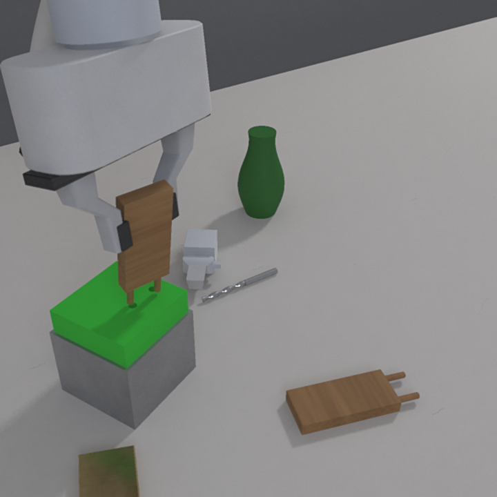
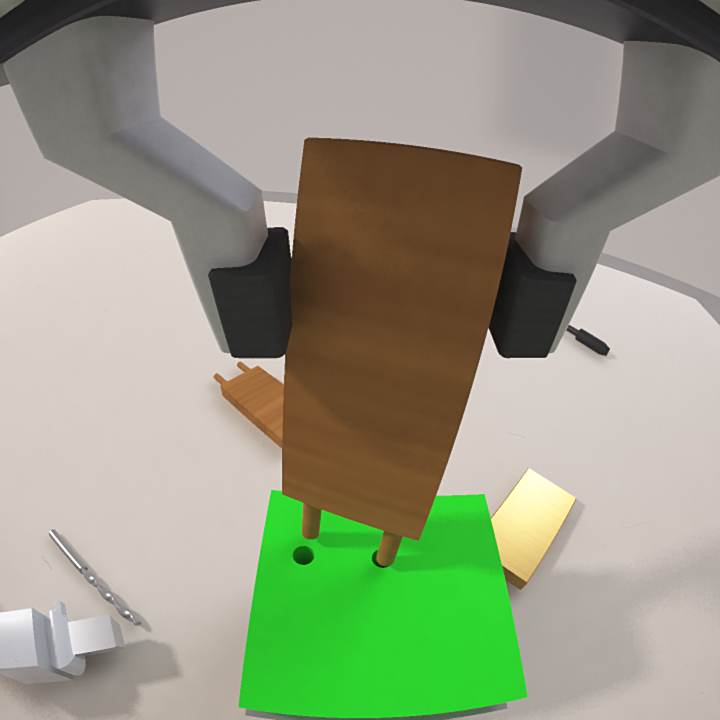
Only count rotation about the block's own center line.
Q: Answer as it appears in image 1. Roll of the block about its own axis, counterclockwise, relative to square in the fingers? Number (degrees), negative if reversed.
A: -18

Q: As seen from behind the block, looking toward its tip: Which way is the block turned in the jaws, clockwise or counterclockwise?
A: clockwise
